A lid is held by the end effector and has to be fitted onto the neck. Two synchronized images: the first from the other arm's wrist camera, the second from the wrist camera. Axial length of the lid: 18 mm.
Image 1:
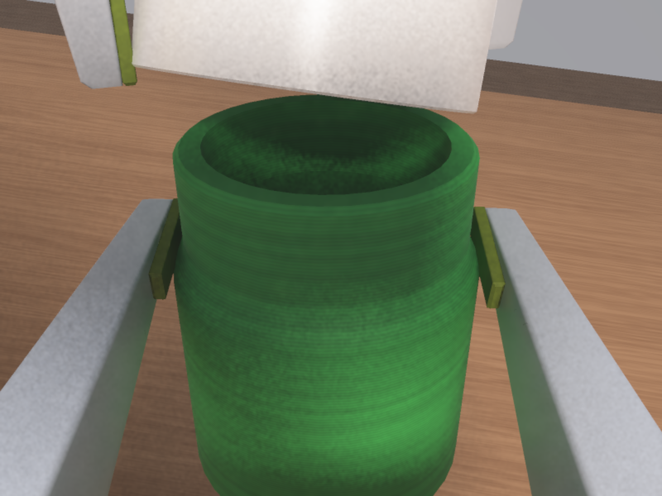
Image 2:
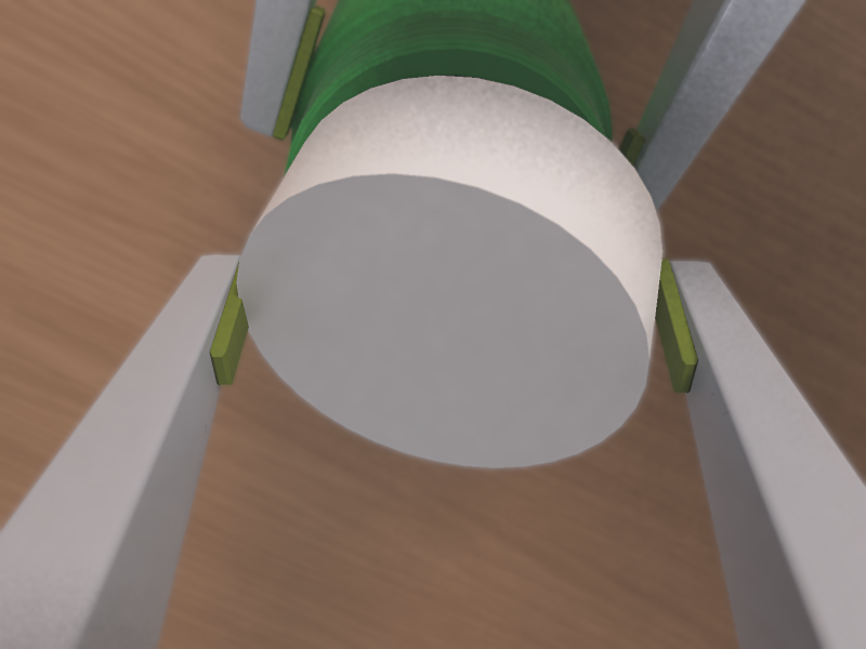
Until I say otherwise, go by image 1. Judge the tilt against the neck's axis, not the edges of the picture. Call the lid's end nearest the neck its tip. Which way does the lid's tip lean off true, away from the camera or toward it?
Toward
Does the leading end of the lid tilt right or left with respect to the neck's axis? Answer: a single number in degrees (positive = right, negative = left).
-8.0
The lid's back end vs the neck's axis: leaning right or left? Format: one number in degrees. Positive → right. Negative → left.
8.0
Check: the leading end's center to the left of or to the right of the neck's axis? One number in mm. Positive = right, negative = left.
-3
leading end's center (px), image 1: (306, 89)
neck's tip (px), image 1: (326, 139)
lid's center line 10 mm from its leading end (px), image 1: (315, 17)
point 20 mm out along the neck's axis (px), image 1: (325, 1)
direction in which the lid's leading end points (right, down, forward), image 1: [-0.13, 0.96, 0.24]
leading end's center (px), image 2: (469, 242)
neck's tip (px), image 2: (449, 210)
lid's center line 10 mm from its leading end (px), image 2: (451, 295)
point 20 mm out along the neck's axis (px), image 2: (447, 286)
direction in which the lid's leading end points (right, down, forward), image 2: [0.25, -0.72, 0.65]
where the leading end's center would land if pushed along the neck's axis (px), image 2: (469, 214)
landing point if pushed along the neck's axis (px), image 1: (307, 140)
